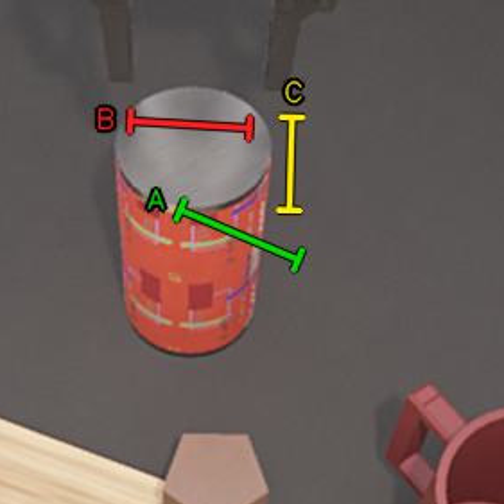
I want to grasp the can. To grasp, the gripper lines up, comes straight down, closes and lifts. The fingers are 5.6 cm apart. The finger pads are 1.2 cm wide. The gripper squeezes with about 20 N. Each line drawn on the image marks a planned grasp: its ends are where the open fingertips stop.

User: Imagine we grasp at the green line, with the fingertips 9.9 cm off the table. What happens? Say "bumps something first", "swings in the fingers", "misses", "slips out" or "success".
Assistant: bumps something first
